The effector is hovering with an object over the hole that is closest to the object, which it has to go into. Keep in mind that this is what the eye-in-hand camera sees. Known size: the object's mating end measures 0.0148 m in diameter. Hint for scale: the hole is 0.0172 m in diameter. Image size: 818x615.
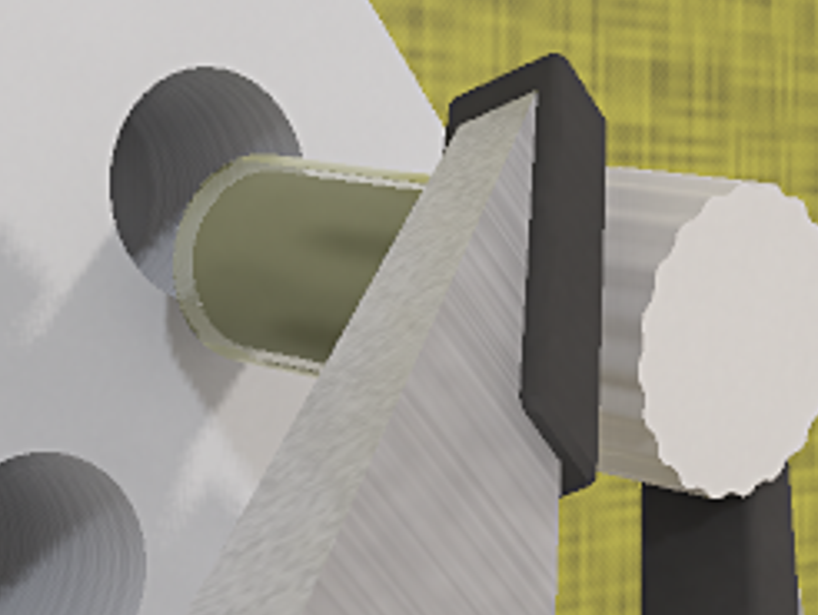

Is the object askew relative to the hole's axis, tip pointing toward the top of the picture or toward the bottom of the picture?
up

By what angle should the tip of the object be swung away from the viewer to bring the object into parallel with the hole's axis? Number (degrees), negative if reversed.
2
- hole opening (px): [211, 186]
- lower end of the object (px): [250, 257]
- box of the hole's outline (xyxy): [109, 67, 305, 305]
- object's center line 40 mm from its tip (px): [676, 330]
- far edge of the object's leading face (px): [322, 256]
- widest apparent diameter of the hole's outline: 239 px
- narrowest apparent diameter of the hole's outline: 195 px
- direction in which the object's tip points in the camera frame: [-0.75, -0.14, 0.65]
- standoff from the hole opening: 3.9 mm
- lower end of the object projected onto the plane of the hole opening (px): [216, 256]
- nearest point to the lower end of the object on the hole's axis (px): [244, 186]
